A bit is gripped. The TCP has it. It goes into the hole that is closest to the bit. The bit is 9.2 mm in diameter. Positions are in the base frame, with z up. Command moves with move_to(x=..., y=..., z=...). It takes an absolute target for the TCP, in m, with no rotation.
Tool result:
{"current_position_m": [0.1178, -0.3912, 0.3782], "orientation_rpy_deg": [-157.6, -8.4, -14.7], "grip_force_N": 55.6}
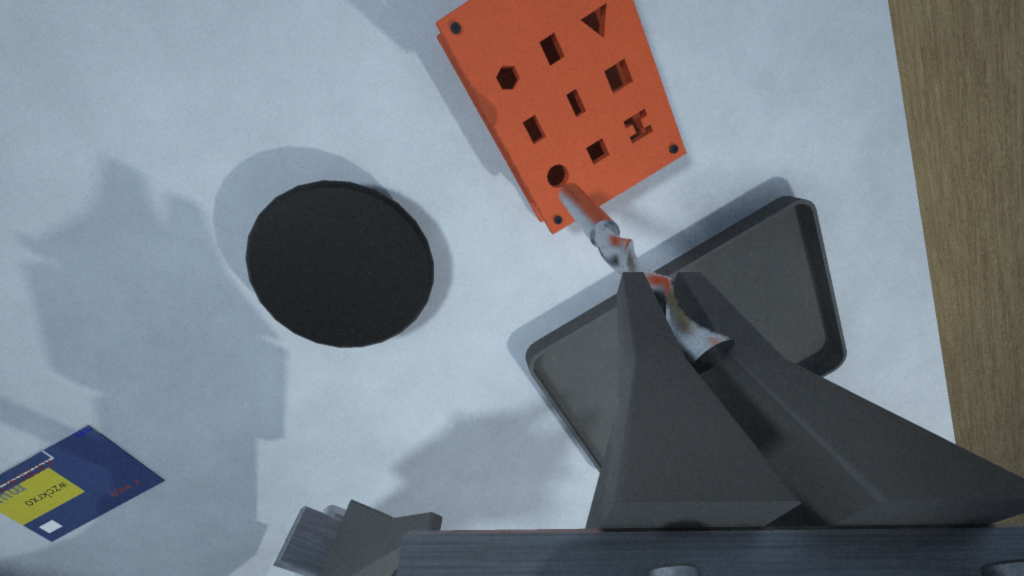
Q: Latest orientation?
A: [-157.6, -8.4, -14.7]

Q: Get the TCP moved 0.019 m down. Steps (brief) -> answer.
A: Now at [0.1178, -0.3912, 0.3782]
Move by [0.0000, 0.0000, -0.0190]
x: 0.1178 + 0.0000 = 0.1178
y: -0.3912 + 0.0000 = -0.3912
z: 0.3782 - 0.0190 = 0.3592
Answer: move_to(x=0.1178, y=-0.3912, z=0.3592)
